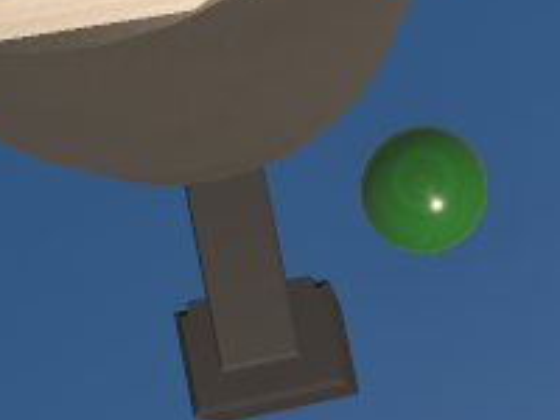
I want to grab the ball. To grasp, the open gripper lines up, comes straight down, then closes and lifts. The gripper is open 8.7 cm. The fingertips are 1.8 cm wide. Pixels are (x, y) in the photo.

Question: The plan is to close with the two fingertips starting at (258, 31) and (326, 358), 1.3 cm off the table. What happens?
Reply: The fingers miss it, and close on air.
